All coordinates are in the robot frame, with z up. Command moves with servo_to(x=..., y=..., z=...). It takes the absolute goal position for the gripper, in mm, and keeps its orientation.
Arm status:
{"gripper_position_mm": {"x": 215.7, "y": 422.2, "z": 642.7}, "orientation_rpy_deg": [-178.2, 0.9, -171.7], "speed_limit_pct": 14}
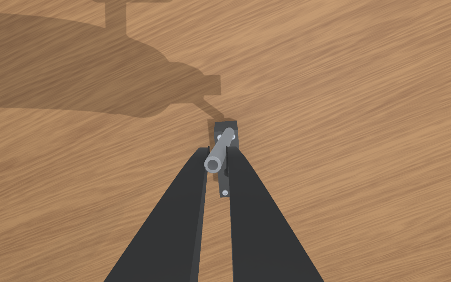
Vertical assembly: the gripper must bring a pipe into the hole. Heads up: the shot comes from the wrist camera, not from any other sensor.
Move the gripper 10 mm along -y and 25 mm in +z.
servo_to(x=215.7, y=412.2, z=667.7)

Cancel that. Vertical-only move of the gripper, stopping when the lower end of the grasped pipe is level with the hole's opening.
servo_to(x=215.7, y=422.2, z=635.3)
